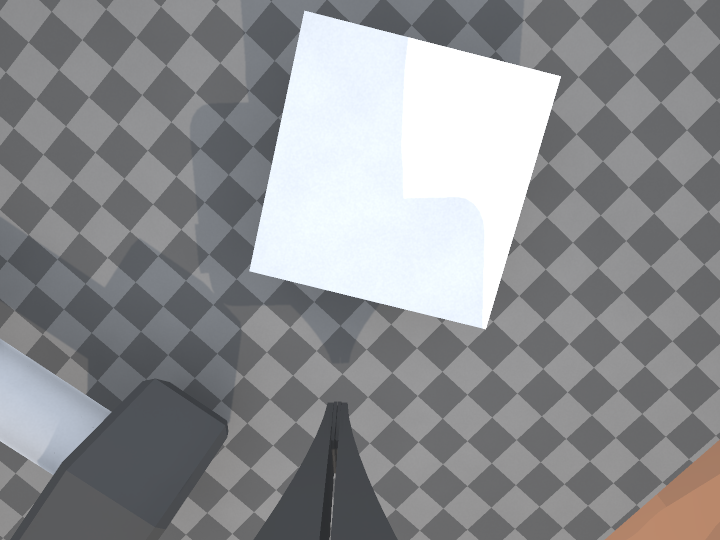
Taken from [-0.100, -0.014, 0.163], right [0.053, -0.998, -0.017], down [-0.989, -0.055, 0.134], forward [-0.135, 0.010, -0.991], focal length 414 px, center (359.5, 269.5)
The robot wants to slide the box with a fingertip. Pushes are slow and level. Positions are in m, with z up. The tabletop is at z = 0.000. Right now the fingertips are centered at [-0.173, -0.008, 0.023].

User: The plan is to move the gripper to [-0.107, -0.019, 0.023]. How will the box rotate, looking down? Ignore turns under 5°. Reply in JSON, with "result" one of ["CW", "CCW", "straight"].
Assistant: {"result": "straight"}

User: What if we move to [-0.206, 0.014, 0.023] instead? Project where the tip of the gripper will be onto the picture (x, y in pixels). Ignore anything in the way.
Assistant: [277, 497]

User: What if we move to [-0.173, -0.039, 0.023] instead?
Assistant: [427, 422]

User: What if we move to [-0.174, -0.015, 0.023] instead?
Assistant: [358, 422]
